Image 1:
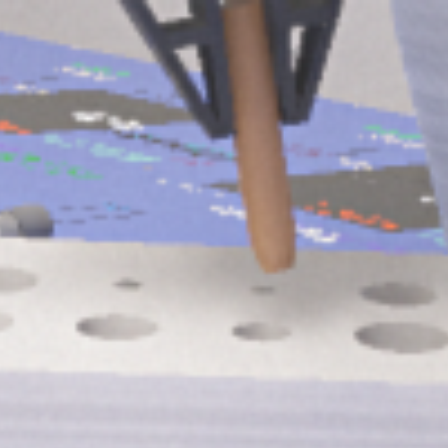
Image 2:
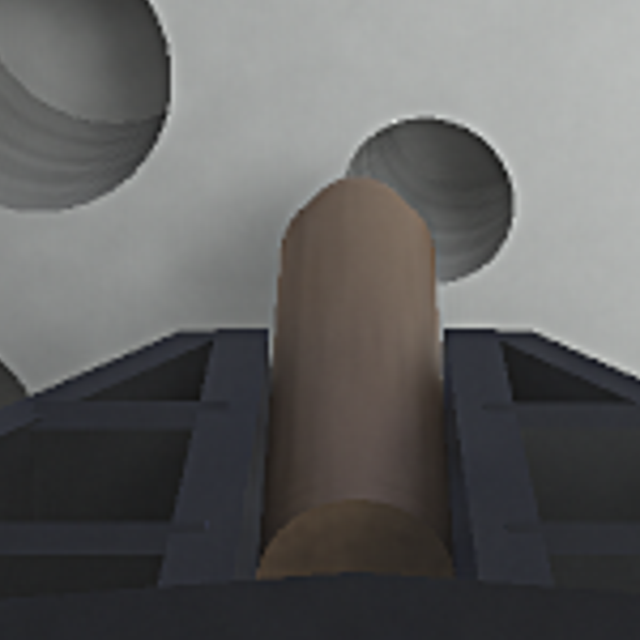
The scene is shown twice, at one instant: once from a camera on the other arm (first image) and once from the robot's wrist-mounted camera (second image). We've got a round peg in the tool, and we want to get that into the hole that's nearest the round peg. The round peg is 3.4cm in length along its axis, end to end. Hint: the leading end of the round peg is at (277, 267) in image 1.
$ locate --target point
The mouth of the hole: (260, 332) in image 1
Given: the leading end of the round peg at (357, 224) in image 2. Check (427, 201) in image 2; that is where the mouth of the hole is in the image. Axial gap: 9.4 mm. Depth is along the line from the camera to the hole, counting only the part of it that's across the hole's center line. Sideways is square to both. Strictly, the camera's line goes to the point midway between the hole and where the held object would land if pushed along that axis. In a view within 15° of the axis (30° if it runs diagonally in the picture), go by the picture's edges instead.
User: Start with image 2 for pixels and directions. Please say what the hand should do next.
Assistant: Tilt the round peg's rear end 9° left, pivoting on its leading end. Move the round peg 3 mm right and 1 mm away from the camera. Then push it straight in.
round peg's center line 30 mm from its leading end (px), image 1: (241, 34)
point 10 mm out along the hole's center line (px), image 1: (260, 260)
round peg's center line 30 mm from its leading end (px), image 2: (356, 536)
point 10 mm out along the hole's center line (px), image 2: (399, 266)
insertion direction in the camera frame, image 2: [0.12, -0.31, 0.94]
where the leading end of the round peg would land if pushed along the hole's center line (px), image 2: (386, 166)
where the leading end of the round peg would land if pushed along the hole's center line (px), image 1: (277, 335)
